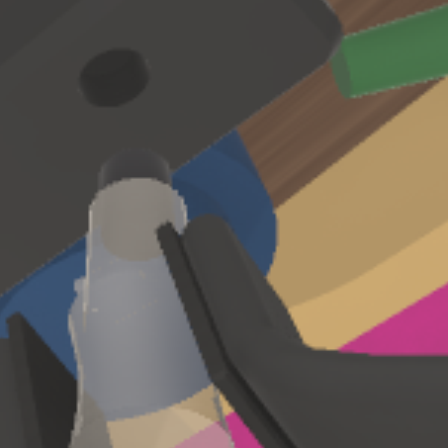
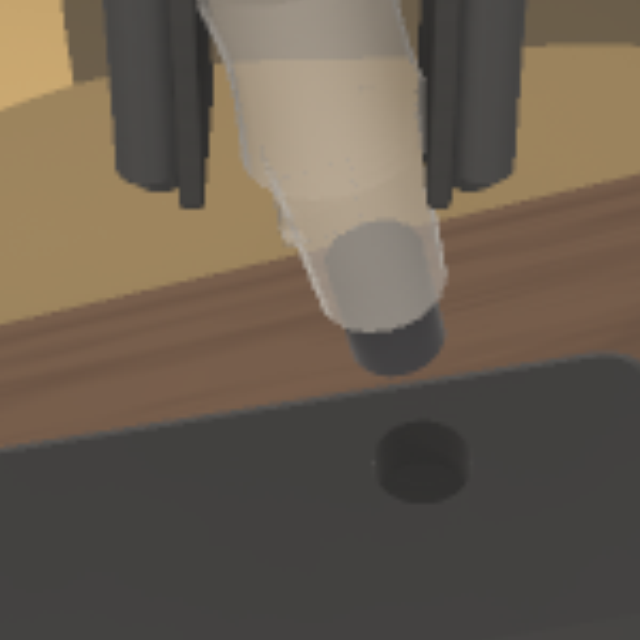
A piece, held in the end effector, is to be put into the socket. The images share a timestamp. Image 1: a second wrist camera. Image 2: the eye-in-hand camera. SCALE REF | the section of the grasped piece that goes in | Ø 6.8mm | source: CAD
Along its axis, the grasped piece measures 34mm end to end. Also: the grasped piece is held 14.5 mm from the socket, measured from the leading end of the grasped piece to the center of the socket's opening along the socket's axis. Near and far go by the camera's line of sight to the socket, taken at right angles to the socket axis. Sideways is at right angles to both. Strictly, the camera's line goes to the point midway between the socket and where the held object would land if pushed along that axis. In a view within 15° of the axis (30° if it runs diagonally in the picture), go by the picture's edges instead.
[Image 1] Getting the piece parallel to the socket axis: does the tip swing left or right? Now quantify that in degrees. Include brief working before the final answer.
Tip at (134, 173)
30 mm back along its center line: (148, 415)
If it were straight, that would be at (226, 415)
The difference has a component of 72.0 px left
At about 12.5 px/mm, that's 72.0 / 12.5 = 5.8 mm
Its tail end leans asin(5.8 / 30) = 11° that way, so its tip points right
So: 11 degrees left
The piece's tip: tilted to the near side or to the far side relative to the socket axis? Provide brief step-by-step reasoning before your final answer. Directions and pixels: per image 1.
If it were straight, the piece would be seen about 45° from end-on
It's seen about 41° from end-on
Its tail end leans 45 - 41 = 4° to the near side, so its tip points to the far side
So: Far side
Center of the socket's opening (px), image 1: (114, 78)
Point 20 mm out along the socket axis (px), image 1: (164, 205)
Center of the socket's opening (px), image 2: (422, 461)
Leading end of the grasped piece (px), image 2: (399, 343)
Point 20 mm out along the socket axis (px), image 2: (418, 298)
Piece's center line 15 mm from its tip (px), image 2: (354, 185)
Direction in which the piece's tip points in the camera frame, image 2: [0.22, 0.71, 0.67]
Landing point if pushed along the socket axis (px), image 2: (403, 458)
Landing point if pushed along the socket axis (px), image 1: (100, 83)
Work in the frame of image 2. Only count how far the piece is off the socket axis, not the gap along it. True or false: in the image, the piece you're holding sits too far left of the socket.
True
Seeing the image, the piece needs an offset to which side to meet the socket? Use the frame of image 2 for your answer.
The right
